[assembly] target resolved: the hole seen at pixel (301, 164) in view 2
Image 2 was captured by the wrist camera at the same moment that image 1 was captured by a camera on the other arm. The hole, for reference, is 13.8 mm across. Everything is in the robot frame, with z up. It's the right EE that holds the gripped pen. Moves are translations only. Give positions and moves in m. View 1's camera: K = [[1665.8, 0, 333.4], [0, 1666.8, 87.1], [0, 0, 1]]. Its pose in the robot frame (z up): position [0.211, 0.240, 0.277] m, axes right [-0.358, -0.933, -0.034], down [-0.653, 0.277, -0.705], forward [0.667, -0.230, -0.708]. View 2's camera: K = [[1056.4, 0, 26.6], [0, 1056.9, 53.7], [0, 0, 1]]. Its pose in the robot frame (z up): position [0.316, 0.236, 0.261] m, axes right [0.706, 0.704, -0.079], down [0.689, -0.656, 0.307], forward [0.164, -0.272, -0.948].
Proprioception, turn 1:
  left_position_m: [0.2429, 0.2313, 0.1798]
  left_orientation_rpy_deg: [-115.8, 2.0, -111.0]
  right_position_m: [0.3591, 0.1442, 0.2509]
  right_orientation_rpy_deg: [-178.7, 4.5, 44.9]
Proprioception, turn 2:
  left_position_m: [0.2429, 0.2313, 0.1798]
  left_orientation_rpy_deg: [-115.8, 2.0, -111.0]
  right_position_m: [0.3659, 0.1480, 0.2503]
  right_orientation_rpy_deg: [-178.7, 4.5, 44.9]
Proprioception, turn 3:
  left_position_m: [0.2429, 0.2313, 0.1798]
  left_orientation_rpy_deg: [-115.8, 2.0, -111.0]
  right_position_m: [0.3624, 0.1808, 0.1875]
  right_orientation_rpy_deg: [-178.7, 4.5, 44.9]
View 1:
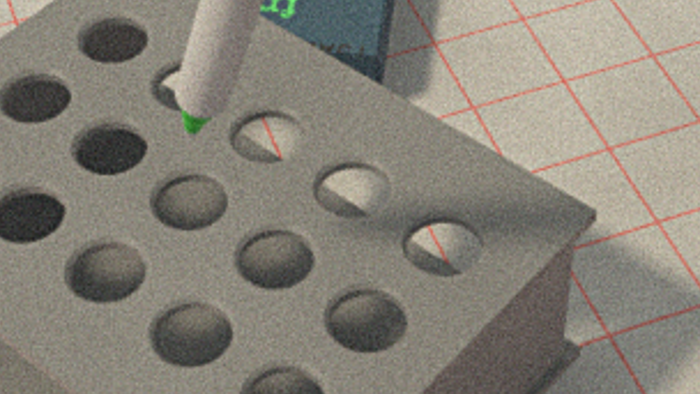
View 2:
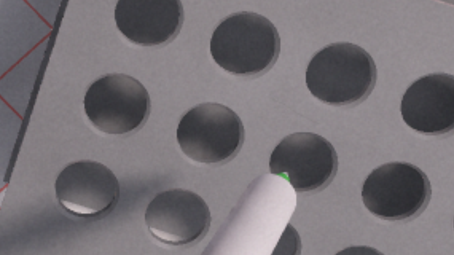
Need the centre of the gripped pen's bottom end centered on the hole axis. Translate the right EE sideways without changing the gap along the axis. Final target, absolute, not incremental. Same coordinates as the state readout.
[0.3775, 0.1789, 0.1875]

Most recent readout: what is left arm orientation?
[-115.8, 2.0, -111.0]
